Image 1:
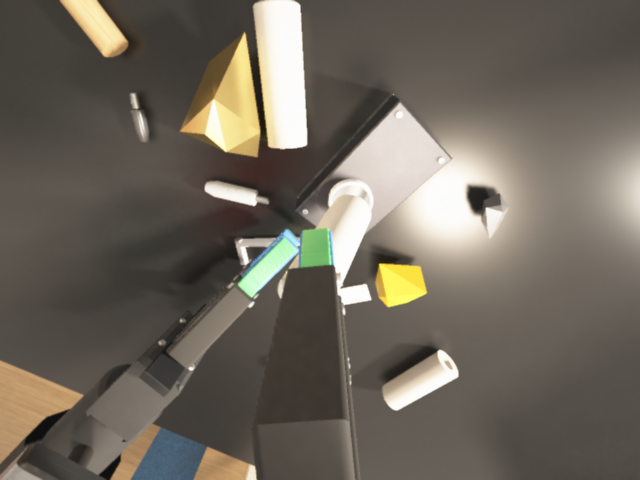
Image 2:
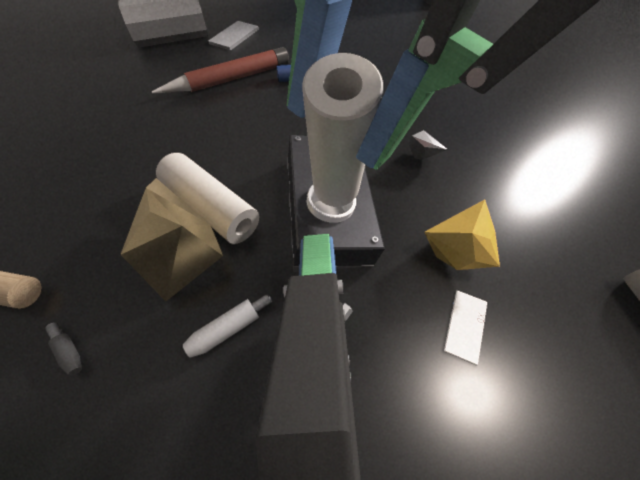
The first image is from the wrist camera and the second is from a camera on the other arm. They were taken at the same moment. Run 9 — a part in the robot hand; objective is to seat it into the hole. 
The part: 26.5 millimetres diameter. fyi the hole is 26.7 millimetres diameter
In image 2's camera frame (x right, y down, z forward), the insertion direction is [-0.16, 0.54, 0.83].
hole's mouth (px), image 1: [350, 203]
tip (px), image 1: [350, 212]
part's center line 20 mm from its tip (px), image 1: [341, 229]
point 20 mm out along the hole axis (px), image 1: [352, 217]
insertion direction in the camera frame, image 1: [0.02, -0.56, 0.83]
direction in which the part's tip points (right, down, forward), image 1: [0.36, -0.59, 0.72]
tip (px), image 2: [336, 185]
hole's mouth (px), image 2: [332, 197]
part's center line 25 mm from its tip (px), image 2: [337, 163]
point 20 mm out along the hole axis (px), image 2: [339, 173]
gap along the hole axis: 11.9 mm
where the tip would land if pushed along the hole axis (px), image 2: [332, 198]
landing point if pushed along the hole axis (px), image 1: [349, 204]
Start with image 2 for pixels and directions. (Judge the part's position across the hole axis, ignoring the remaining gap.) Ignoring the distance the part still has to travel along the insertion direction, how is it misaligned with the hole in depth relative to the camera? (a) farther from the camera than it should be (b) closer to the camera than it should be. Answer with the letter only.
b
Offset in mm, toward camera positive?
1.0 mm
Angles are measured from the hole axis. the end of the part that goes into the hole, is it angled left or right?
right
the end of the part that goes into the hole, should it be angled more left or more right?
left
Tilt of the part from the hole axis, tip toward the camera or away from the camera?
away
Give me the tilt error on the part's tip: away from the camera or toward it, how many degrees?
Away from the camera, 20°
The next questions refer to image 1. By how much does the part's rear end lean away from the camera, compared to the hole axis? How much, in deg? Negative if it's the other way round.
1
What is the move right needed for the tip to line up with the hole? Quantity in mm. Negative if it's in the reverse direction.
0.9
